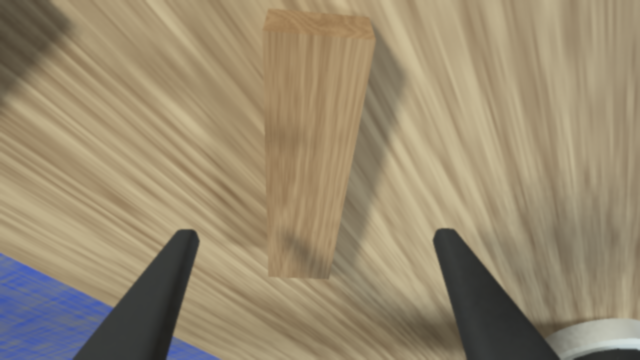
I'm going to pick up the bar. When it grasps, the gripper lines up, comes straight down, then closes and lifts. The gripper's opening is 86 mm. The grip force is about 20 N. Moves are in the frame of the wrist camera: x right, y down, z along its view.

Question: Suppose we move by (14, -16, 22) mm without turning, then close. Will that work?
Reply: No

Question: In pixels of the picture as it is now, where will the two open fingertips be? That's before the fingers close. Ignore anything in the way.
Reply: (249, 190) and (450, 190)

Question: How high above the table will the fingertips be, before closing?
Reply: 29 mm

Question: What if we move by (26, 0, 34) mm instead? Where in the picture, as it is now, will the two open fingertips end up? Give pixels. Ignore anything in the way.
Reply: (279, 224) and (467, 224)

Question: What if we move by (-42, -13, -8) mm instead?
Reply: (69, 202) and (320, 201)

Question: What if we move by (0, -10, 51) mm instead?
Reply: (232, 200) and (402, 199)

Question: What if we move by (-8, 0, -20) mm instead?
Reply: (150, 246) and (429, 245)

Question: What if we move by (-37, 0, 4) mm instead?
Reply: (101, 234) and (331, 234)

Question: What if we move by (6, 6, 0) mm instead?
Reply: (215, 252) and (450, 251)

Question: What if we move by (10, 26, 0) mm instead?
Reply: (225, 307) and (461, 306)

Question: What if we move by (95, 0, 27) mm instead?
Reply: (435, 226) and (629, 225)
